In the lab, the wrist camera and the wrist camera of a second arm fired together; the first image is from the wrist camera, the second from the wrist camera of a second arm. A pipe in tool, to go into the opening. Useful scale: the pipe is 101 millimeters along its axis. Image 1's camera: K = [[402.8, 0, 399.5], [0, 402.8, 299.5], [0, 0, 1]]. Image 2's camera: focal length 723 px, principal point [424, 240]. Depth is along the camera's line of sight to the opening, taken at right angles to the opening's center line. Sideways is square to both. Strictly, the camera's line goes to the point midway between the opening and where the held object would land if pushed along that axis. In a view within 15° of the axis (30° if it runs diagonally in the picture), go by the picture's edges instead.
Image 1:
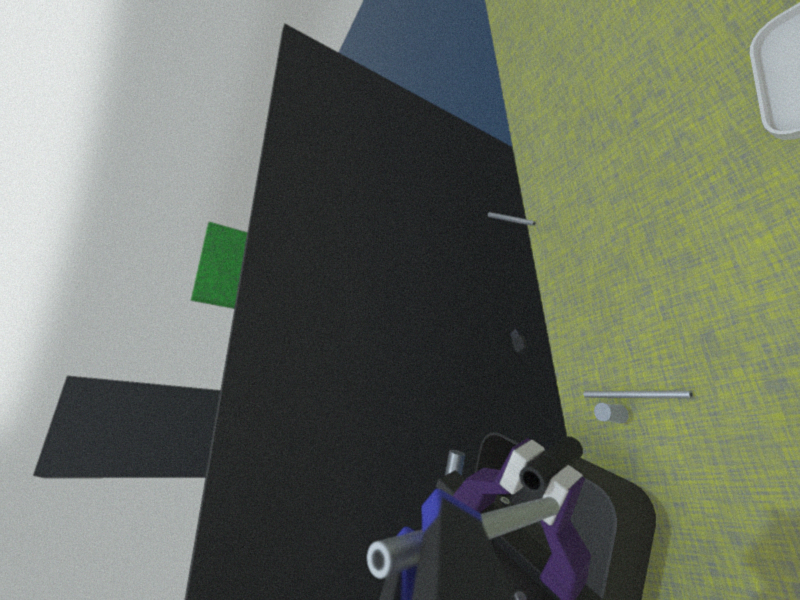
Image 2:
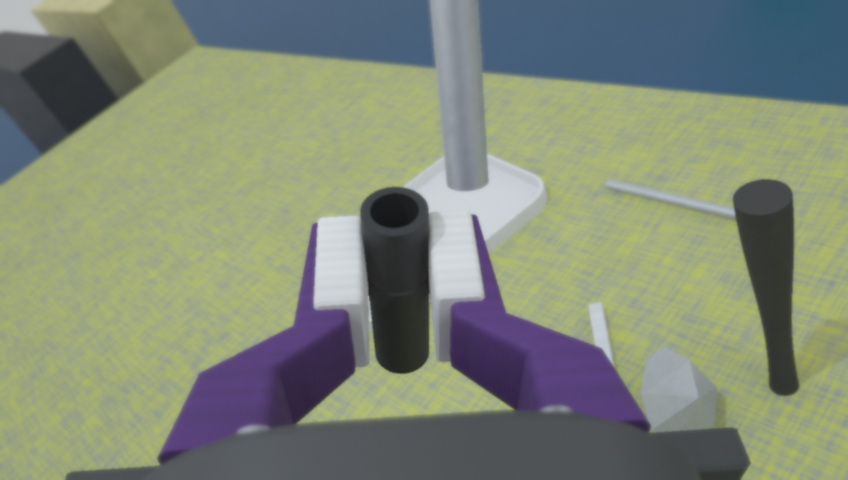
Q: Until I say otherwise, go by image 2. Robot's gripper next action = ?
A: Tilt the pipe's back end 5° right and 19° closer to the camera, pivoting on its tip. Shift the pipe 11.9 mm left and 0.8 mm closer to the camera. Then slide it straight in.
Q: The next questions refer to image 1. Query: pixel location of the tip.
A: [550, 506]
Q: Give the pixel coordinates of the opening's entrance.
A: [531, 480]
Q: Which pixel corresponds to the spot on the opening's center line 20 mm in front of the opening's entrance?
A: [506, 500]
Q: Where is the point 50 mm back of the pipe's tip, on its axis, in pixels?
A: [491, 524]
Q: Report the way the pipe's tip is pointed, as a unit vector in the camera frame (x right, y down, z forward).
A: [0.64, 0.26, 0.72]
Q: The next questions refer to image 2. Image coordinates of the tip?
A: [467, 182]
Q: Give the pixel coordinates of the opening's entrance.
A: [394, 210]
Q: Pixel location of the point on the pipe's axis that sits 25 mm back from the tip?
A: [455, 23]
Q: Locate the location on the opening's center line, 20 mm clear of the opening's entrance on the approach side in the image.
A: [389, 113]
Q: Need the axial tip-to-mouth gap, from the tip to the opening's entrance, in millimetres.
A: 5.5 mm
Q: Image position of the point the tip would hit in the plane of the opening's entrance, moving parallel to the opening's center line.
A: [466, 206]
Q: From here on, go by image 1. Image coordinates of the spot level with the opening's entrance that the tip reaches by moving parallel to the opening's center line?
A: [556, 500]
